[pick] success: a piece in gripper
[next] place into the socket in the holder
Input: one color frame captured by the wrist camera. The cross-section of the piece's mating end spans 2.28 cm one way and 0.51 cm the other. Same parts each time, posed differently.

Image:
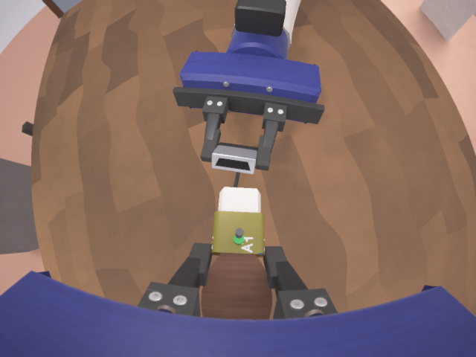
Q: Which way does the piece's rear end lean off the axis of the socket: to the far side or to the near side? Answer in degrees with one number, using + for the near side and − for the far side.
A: -28

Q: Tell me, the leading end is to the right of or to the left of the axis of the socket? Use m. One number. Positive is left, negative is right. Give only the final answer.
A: -0.0091

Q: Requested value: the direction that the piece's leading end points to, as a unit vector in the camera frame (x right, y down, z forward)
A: [0.03, -0.87, 0.49]

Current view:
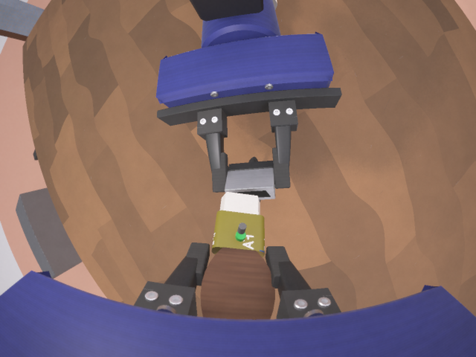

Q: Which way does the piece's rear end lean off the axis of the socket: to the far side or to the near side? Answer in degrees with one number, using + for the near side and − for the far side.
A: 0

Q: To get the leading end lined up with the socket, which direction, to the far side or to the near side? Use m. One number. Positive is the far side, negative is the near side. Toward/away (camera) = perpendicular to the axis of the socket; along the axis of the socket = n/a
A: 0.0016

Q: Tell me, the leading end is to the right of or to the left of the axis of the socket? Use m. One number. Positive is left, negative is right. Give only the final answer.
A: 0.0050

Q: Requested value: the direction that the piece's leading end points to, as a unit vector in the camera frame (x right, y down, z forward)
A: [0.05, -0.73, 0.68]
